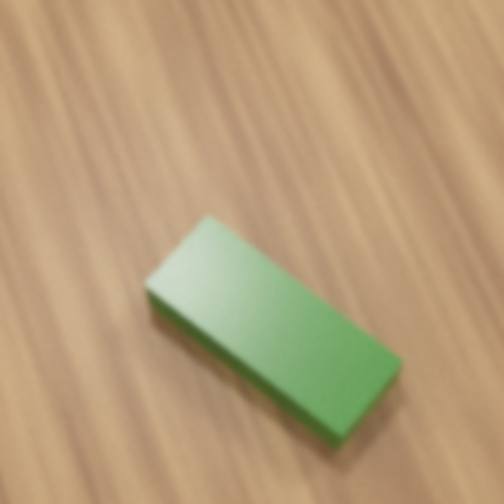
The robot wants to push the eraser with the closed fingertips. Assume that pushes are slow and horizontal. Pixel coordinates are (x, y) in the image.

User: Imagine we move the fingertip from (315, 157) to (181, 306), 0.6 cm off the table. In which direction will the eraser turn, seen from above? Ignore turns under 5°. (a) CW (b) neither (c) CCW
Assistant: c
